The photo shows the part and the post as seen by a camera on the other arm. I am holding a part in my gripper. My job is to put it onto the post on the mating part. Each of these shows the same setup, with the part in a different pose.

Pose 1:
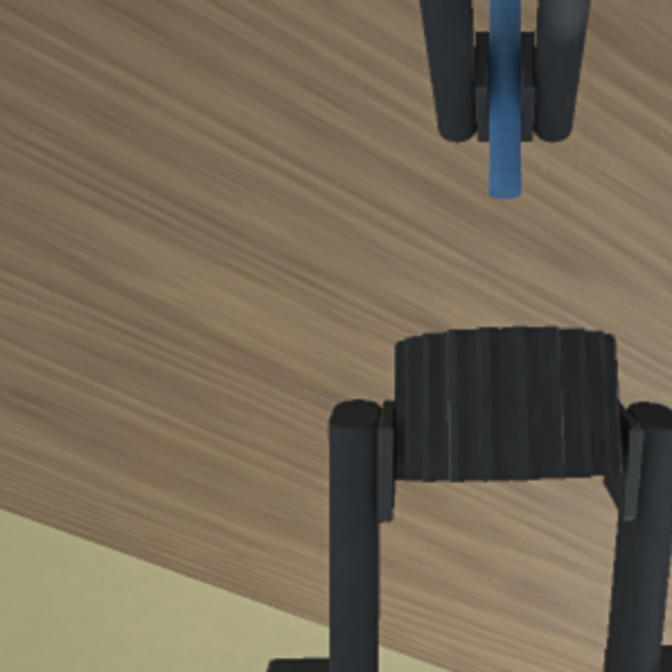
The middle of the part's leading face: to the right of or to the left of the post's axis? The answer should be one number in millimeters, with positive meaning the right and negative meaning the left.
0

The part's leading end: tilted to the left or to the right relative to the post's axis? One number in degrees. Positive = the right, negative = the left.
-2

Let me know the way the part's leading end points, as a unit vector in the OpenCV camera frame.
[-0.03, -0.98, 0.18]

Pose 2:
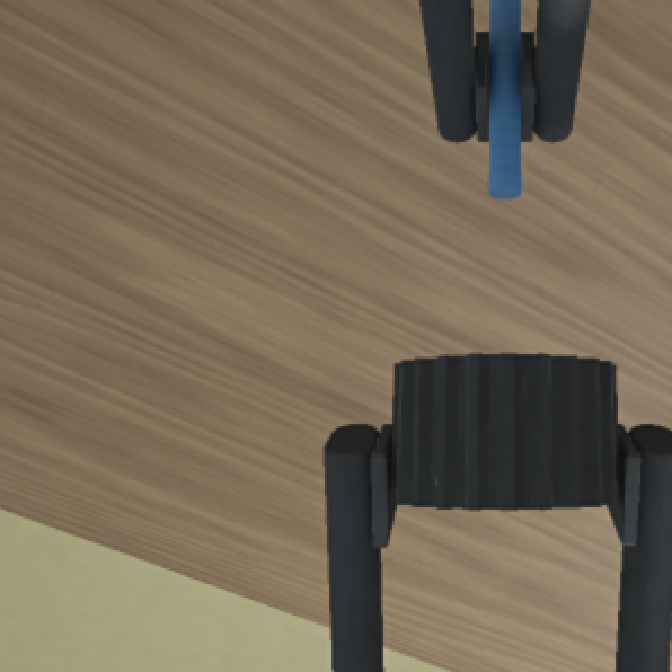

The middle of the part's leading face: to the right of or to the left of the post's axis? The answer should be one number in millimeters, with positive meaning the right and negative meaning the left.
0

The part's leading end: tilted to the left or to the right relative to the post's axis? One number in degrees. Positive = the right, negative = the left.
0

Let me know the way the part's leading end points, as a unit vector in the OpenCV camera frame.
[0.00, -0.98, 0.19]

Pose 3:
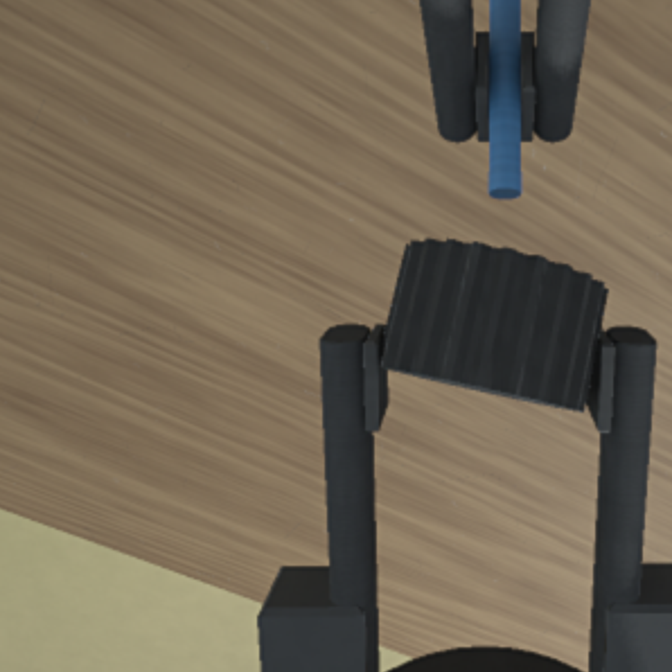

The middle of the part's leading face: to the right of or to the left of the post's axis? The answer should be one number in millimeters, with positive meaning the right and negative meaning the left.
0

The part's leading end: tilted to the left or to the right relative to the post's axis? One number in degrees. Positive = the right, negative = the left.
12

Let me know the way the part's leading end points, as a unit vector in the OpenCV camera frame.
[0.21, -0.97, 0.14]

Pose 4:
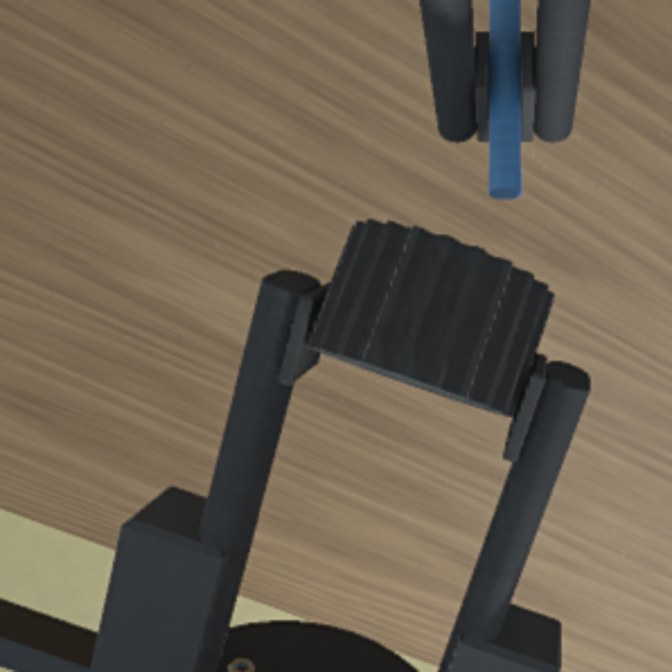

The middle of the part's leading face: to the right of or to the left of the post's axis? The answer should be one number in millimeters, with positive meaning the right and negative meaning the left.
-8

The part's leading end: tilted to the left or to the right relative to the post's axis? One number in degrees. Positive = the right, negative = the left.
19

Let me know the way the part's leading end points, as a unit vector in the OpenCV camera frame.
[0.32, -0.93, 0.17]

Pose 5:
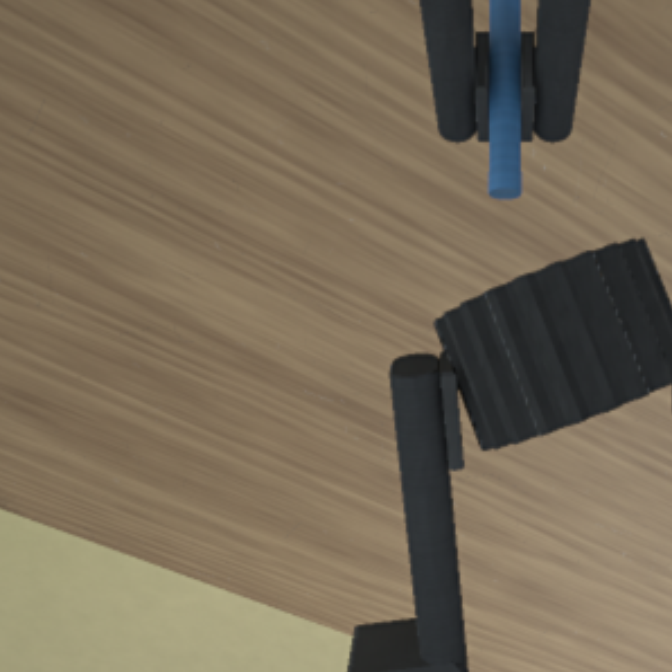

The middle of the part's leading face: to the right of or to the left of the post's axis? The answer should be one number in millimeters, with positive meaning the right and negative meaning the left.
5

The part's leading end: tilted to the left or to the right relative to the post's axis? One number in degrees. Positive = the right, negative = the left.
-21

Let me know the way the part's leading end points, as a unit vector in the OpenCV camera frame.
[-0.36, -0.93, 0.09]

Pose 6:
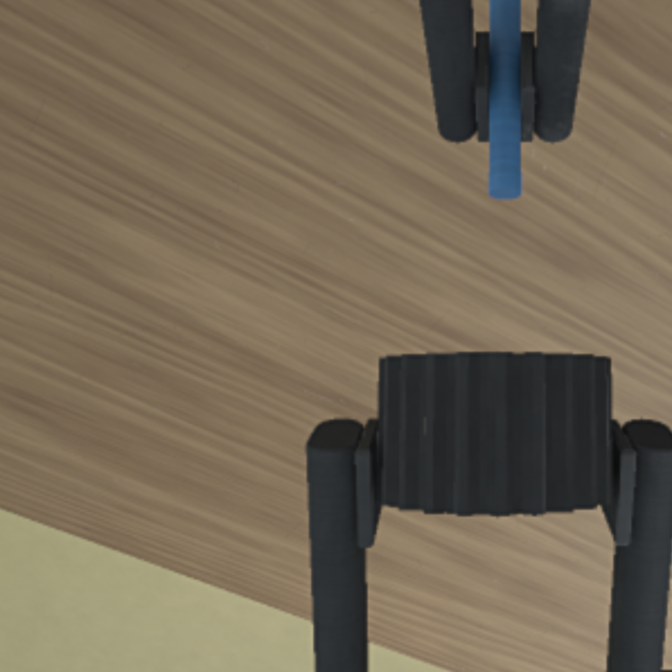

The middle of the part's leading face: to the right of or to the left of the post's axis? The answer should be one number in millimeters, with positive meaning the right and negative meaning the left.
-1

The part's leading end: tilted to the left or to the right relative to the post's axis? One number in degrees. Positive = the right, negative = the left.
0

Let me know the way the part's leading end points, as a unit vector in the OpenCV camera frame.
[0.00, -0.99, 0.12]

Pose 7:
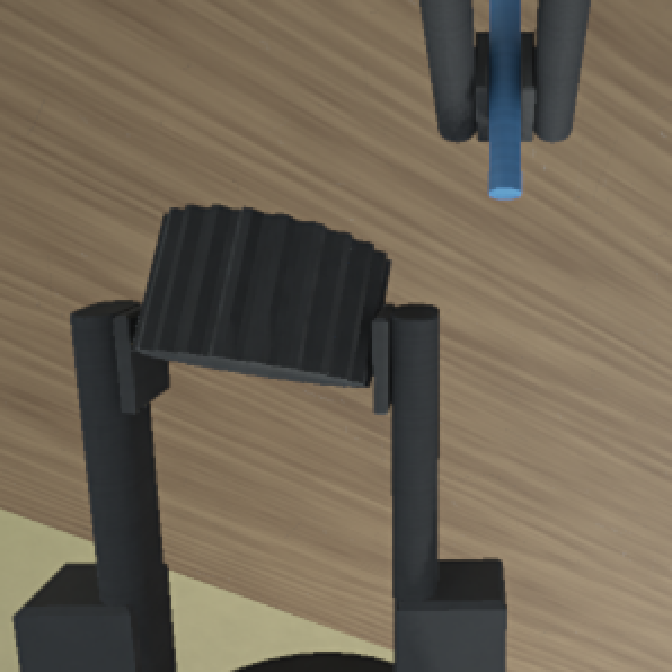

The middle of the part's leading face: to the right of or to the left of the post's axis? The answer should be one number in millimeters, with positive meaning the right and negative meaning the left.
-34

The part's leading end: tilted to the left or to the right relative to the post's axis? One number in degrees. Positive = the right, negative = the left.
7

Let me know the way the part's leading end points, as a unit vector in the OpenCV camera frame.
[0.13, -0.97, 0.19]

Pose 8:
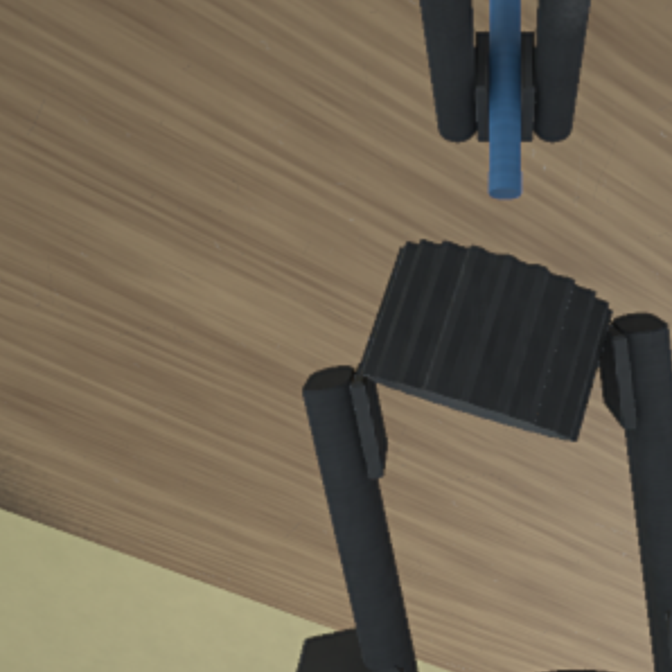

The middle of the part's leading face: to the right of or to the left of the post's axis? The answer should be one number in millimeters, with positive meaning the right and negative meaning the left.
0

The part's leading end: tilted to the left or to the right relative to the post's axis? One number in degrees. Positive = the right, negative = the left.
17

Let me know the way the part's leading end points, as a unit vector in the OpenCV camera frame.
[0.29, -0.94, 0.19]
